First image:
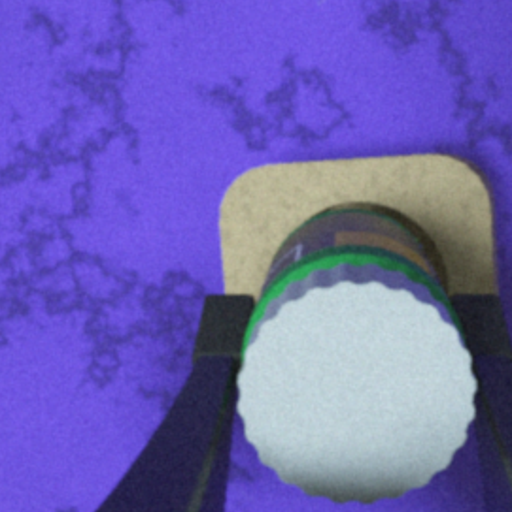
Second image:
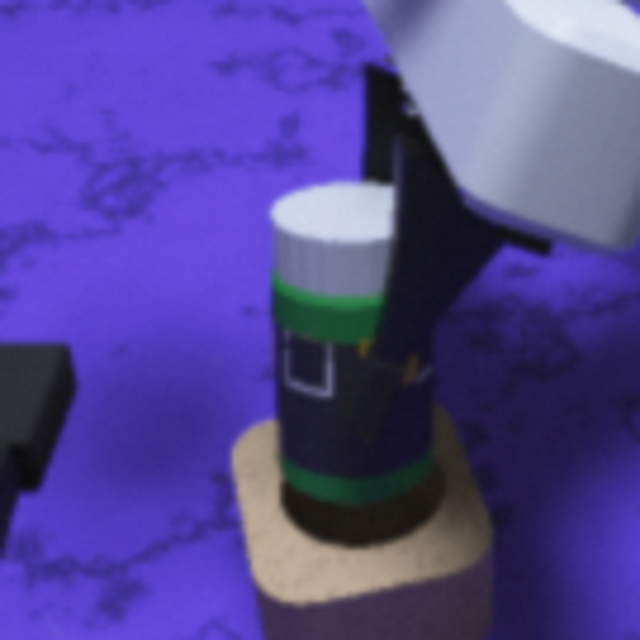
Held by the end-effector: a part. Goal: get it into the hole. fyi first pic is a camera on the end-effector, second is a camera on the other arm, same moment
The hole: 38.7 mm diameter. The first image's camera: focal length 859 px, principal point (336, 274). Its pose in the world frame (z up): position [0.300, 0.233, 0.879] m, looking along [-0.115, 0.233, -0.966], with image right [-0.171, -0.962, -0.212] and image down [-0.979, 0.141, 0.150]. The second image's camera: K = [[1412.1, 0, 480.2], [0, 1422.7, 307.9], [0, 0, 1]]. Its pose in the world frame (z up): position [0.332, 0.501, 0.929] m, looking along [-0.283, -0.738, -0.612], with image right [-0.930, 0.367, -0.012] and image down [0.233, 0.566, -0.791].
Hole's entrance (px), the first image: (360, 289)
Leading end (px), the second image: (356, 466)
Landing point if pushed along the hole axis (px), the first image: (356, 284)
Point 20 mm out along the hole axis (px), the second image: (357, 421)
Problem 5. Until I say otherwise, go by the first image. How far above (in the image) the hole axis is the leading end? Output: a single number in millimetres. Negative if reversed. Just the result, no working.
1
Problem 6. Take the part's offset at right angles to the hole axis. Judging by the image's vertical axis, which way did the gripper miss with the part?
Up
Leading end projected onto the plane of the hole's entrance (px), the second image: (358, 489)
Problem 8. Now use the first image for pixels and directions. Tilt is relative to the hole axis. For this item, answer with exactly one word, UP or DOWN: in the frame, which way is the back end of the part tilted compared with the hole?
DOWN
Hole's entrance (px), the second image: (362, 486)
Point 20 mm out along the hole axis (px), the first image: (341, 306)
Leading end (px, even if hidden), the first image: (349, 289)
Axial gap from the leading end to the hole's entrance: 7 mm
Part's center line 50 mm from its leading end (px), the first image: (354, 368)
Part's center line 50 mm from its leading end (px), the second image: (351, 262)
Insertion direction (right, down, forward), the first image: [0.21, -0.15, 0.97]
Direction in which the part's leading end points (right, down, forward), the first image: [0.00, -0.23, 0.97]
